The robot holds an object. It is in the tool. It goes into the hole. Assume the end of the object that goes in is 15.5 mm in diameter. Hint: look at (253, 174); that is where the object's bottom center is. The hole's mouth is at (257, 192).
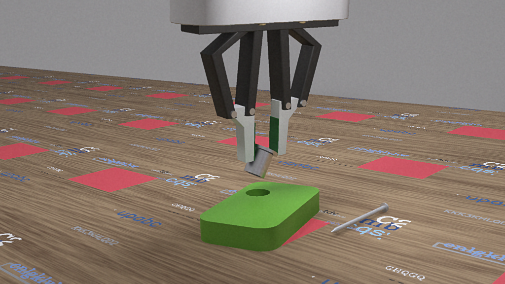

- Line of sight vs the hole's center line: 72.6°

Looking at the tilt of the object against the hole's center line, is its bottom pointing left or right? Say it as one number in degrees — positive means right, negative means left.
-23.1

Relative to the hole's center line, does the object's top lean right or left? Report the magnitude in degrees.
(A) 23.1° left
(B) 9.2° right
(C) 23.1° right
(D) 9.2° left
C
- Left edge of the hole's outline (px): (245, 192)

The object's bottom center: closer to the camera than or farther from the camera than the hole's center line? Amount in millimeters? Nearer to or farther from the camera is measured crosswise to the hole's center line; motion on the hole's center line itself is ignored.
Unclear from this view: somewhere between 2.0 mm closer and 8.0 mm farther. A closer look or another angle would help.
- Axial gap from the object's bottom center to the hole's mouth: 12.4 mm

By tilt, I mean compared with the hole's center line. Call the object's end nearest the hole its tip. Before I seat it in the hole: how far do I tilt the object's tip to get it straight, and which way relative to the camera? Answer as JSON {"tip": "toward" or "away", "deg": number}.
{"tip": "away", "deg": 20.5}

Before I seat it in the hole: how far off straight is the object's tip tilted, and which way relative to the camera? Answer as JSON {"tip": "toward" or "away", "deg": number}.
{"tip": "toward", "deg": 20.5}
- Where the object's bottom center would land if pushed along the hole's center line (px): (254, 191)
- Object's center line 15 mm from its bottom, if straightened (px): (253, 153)
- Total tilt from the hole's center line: 30.5°
